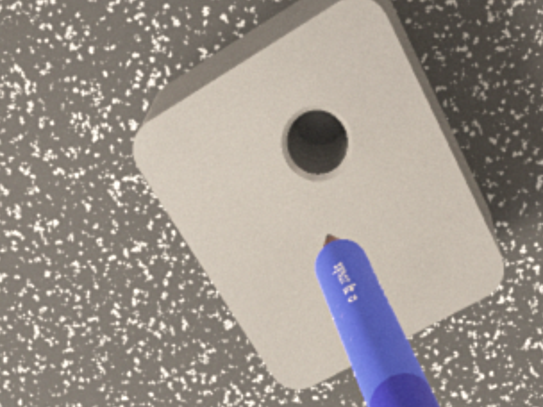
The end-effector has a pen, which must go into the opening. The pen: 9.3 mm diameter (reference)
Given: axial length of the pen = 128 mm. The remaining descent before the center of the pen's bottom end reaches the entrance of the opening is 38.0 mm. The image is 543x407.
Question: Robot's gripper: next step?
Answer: Swing the pen's rear end 11° left, pivoting on its leading end. Move the pen 0.0034 m left and 0.0050 m toward the camera. Then push it straight in.
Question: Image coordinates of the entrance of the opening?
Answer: (317, 144)
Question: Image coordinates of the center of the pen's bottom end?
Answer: (328, 236)
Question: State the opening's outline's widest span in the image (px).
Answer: 65
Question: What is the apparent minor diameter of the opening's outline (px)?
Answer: 61
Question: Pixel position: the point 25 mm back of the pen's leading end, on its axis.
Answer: (354, 295)
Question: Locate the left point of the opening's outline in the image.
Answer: (286, 141)
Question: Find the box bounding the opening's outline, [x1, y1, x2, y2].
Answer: [286, 111, 348, 175]
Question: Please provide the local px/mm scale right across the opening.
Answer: 4.9
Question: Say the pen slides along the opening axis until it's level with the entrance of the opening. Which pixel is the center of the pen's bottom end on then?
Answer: (332, 171)
